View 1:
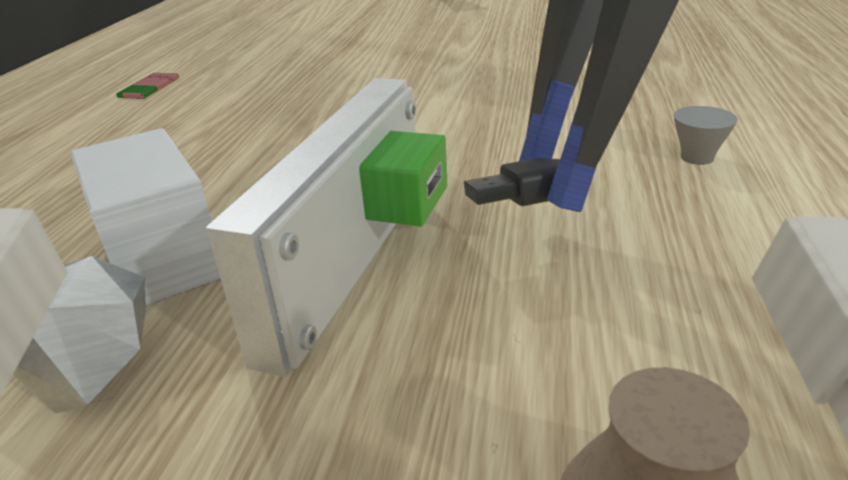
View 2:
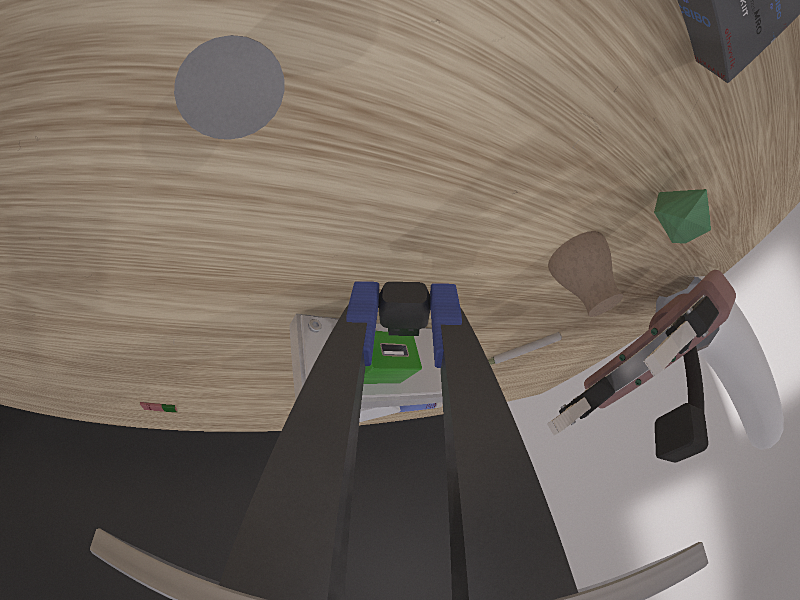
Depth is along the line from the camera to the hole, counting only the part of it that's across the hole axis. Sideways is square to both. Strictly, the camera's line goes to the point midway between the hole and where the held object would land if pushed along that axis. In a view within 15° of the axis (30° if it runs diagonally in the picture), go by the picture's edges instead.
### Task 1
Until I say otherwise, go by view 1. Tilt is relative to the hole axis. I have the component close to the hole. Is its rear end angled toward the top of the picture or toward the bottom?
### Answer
Top
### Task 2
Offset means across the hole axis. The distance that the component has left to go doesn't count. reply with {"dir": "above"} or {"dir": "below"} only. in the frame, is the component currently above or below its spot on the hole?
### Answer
{"dir": "below"}
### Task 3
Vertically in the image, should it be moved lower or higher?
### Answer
Higher
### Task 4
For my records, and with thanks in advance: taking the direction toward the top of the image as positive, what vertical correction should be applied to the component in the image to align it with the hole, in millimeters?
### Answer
+2.6 mm
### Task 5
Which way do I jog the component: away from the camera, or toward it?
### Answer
toward
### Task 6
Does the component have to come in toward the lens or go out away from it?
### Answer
in
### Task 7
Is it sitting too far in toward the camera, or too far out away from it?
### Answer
Too far out away from it
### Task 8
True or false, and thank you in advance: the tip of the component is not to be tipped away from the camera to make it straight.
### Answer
False
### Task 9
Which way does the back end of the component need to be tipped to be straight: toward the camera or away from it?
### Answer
The back end needs to be tipped toward the camera.
